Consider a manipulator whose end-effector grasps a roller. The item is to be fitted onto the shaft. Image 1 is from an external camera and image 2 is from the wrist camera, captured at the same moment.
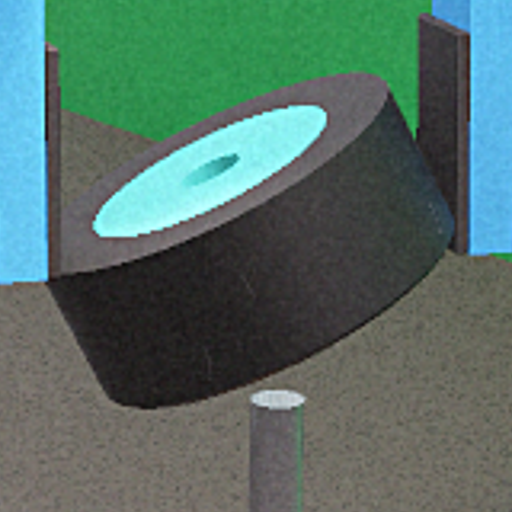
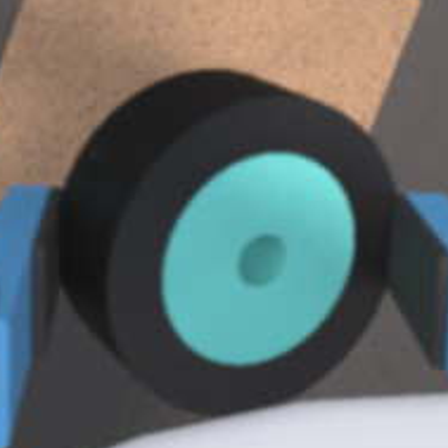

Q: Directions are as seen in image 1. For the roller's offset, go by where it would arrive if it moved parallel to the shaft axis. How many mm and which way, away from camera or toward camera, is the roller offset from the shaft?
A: 3.1 mm away from the camera.
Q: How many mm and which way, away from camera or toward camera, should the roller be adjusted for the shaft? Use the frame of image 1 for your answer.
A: 3.1 mm toward the camera.
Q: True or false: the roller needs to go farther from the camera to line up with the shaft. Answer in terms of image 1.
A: False
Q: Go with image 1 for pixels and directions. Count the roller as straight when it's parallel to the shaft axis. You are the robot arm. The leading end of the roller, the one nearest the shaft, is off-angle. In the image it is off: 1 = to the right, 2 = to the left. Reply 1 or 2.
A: 1
